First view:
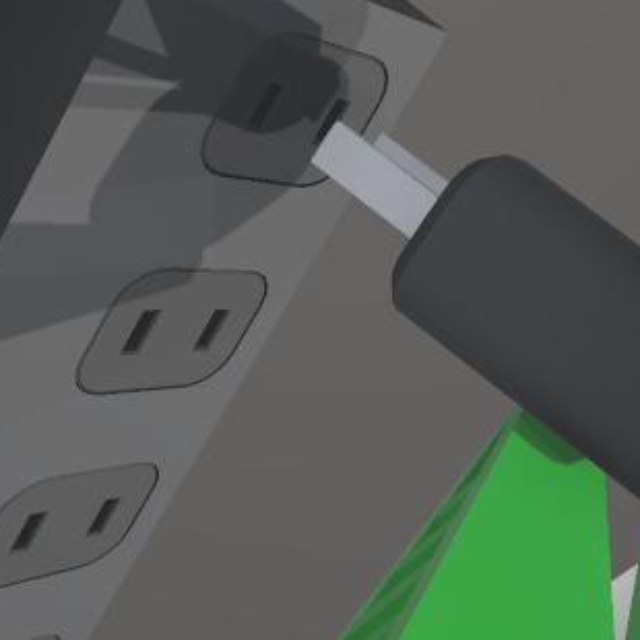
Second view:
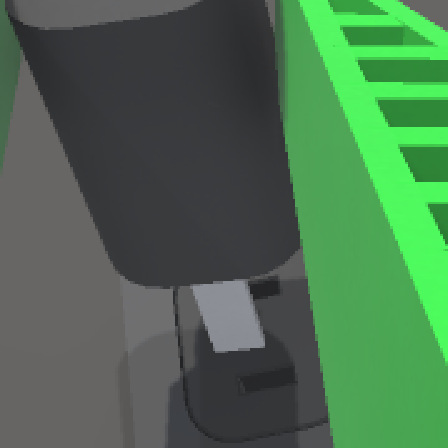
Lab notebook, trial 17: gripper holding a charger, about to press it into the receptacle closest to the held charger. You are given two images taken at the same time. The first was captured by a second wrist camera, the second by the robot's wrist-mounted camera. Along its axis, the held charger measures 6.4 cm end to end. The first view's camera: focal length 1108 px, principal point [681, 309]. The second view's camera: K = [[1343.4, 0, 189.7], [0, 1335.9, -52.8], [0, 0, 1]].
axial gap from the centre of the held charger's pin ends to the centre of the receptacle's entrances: 8.7 mm
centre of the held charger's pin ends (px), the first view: [348, 145]
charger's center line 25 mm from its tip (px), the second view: [199, 179]
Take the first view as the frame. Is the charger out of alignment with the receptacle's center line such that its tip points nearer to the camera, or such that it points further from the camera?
nearer
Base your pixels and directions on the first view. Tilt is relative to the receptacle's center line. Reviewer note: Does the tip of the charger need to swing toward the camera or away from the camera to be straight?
The tip needs to swing 10° away from the camera.
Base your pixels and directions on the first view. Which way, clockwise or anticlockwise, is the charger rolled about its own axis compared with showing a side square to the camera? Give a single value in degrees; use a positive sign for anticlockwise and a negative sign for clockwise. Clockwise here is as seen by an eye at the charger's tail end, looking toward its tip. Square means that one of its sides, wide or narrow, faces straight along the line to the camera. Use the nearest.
12
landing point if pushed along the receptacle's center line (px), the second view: [251, 331]
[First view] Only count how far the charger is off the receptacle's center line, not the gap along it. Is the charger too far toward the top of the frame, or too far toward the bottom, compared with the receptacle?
Too far toward the top
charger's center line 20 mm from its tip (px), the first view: [463, 233]
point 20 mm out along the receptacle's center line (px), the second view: [232, 267]
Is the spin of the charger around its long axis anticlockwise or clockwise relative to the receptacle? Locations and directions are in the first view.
clockwise
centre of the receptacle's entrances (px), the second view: [259, 333]
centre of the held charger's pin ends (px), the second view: [240, 304]
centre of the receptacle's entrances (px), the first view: [300, 115]
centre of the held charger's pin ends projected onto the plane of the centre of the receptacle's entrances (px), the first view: [306, 109]
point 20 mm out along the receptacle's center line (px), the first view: [398, 199]
